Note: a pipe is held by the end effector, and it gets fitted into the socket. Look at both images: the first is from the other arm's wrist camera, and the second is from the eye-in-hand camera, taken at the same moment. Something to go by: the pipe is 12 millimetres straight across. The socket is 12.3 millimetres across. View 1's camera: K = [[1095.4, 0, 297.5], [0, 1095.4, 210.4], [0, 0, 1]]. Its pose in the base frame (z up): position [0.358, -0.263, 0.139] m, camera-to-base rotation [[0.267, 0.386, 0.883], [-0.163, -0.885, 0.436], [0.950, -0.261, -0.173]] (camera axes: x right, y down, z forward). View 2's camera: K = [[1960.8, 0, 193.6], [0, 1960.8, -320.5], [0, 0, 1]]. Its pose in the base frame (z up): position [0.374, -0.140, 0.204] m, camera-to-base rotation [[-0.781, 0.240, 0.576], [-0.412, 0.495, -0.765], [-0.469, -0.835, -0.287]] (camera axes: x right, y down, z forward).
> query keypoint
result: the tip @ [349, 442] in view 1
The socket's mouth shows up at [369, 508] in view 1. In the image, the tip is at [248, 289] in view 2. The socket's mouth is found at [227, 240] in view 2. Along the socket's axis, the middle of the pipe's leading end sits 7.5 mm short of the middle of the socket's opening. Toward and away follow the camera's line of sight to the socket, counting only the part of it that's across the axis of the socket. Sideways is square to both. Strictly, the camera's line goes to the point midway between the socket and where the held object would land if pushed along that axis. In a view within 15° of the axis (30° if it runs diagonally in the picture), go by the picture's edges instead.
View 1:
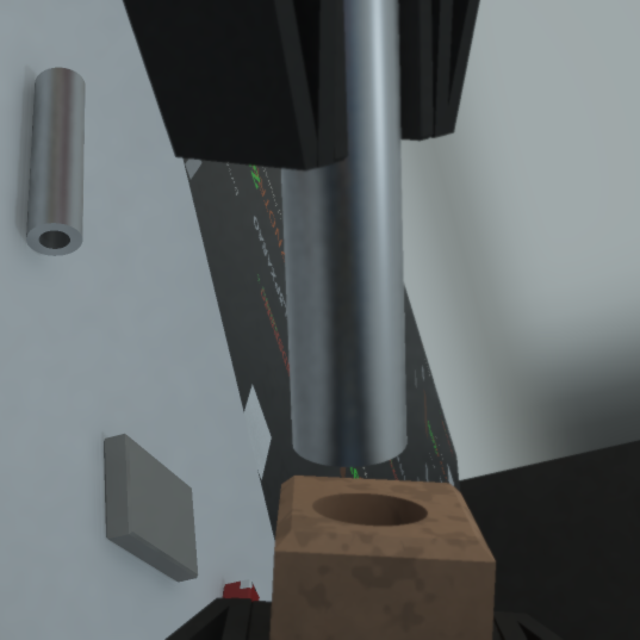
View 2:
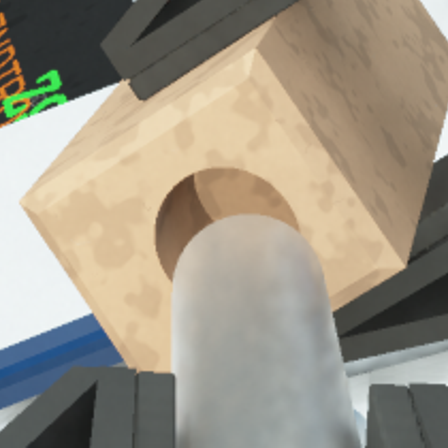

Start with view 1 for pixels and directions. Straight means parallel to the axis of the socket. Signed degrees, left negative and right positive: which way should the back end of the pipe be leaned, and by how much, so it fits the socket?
+4.1°
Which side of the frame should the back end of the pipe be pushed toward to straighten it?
Right
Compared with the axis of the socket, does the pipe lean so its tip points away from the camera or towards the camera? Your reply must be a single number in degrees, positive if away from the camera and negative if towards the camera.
12.0
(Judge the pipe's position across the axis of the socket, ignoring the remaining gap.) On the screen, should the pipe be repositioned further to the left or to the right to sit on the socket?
It should be repositioned further to the right.
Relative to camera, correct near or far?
Far
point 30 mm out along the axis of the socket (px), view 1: [383, 228]
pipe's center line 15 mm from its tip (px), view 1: [345, 305]
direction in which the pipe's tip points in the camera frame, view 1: [0.04, 0.98, 0.21]
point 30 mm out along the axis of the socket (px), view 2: [143, 402]
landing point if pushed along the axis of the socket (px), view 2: [265, 254]
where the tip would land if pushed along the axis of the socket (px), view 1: [346, 512]
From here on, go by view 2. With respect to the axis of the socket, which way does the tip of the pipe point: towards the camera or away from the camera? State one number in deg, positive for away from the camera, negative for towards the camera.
7.9
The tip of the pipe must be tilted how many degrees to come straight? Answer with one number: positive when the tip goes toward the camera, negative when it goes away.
+7.9°
